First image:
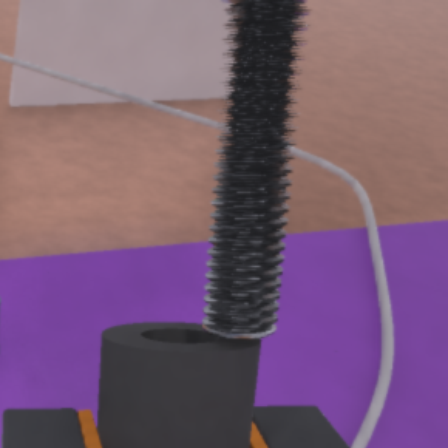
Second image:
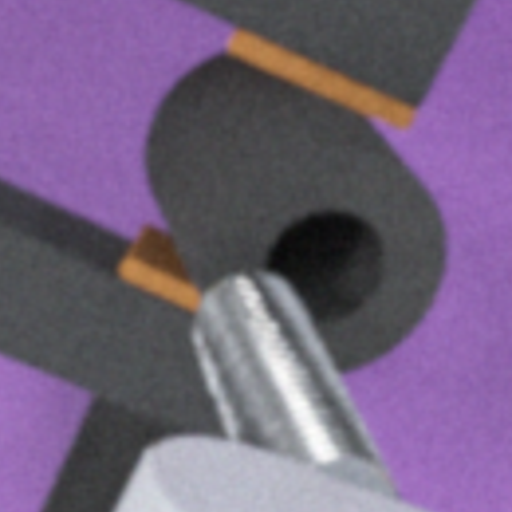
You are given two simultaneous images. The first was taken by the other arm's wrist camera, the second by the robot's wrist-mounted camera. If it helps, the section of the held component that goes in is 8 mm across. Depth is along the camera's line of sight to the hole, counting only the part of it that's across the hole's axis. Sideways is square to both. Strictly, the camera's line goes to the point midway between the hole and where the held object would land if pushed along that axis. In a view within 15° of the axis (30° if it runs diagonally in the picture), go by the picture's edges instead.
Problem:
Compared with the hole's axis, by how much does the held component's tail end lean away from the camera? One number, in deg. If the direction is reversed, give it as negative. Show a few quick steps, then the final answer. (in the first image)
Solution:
Tip at [238, 330]
30 mm back along its center line: [265, 26]
If it were straight, that would be at [269, 29]
The difference has a component of 5.4 px nearer to the camera
At about 1.86 px/mm, that's 5.4 / 1.86 = 2.9 mm
Its tail end leans asin(2.9 / 30) = 6° that way, so its tip points further from the camera
So: -6

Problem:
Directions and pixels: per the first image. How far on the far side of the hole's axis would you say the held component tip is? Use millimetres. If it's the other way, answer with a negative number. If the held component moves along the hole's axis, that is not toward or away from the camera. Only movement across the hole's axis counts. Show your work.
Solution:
The first image: tip at [238, 330], hole at [179, 335]
The second image: tip at [247, 322], hole at [324, 267]
Let g be the gap along the axis, d the offset away from the first image's camera, and s the offset to the right in the first image
s ≈ 6.3 mm
In the first image it looks 0.9 mm out along the axis: 0.98 g + 0.19 d - 0.01 s = 0.9
In the second image it looks 0.4 mm out along the axis: 0.45 g + 0.86 d + 0.23 s = 0.4
Solving: g = 1.4 mm, d = -1.9 mm
So: -1.9

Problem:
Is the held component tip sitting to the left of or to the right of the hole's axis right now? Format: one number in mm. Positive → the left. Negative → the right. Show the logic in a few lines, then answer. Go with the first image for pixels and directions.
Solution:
Tip at [238, 330], hole at [179, 335]
Gap along the axis ≈ 1.3 mm
Pushed straight in, it lands at [237, 341]
Its miss has a component of 58.2 px to the right
Scale that way ≈ 9.29 px/mm
Offset = 58.2 / 9.29 = 6.3 mm
So: -6.3
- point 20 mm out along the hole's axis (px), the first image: [194, 152]
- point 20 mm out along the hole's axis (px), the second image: [401, 390]
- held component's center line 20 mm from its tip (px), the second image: [295, 431]
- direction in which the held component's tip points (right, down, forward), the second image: [0.02, -0.43, 0.90]
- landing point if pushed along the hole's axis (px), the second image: [244, 314]
